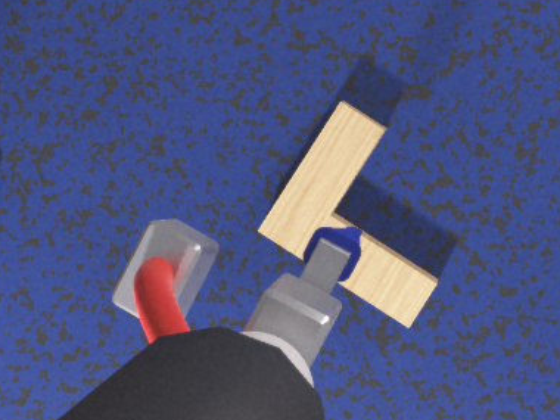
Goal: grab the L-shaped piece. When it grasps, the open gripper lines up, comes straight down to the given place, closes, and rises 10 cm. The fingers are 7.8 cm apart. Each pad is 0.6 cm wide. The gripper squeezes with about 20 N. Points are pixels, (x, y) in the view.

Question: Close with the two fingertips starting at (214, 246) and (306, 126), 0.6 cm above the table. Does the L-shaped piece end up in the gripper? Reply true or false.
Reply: false
